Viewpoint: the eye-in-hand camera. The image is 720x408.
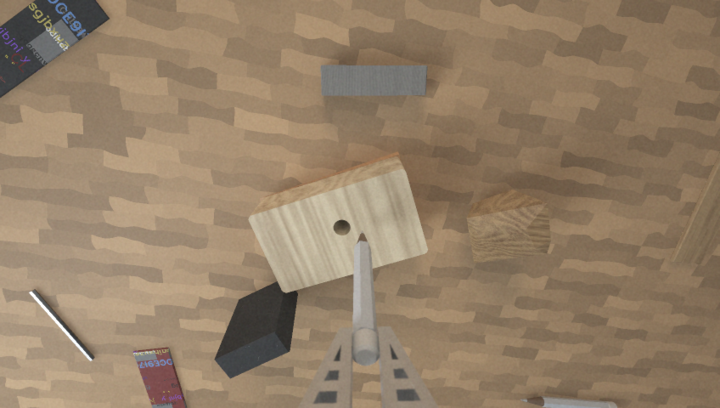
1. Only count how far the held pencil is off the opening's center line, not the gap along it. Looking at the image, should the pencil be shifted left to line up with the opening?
Yes
